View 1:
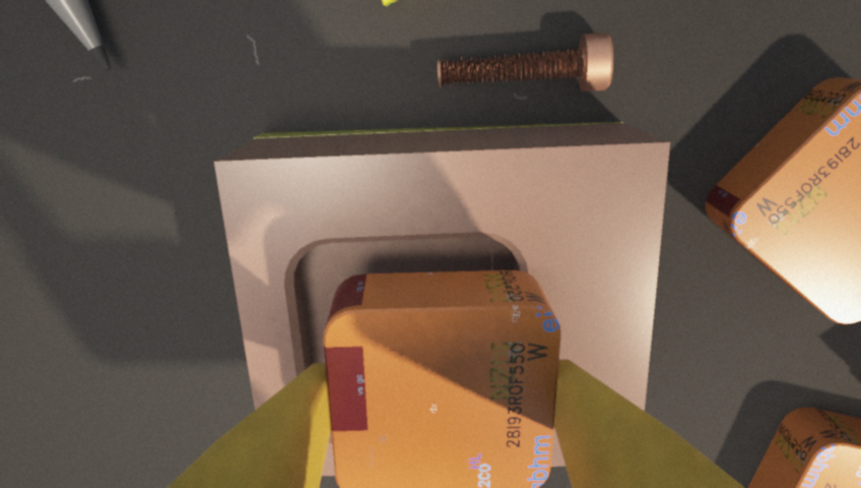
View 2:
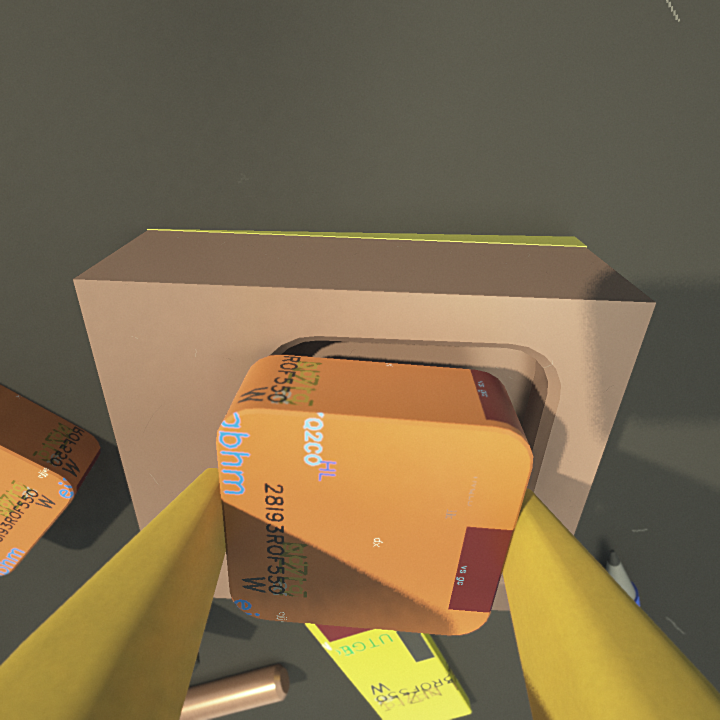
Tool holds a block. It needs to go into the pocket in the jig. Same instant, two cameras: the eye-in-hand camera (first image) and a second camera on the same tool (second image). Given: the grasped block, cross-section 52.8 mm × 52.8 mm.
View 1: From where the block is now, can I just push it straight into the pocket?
Not yet. Shift the block 7.7 mm to the left. Then push it straight in.
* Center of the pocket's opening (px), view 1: [410, 346]
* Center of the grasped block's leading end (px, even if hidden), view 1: [439, 362]
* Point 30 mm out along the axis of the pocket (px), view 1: [407, 413]
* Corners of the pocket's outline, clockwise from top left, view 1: [286, 247], [521, 237], [519, 434], [312, 442]
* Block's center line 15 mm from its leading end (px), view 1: [442, 397]
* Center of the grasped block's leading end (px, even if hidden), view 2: [369, 467]
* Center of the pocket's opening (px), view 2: [401, 462]
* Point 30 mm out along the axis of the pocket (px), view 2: [410, 577]
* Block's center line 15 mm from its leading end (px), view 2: [366, 518]
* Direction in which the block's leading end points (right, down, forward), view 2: [0.05, -0.46, 0.89]
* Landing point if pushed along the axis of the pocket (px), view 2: [369, 453]
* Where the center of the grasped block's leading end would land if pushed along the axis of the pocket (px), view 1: [438, 353]
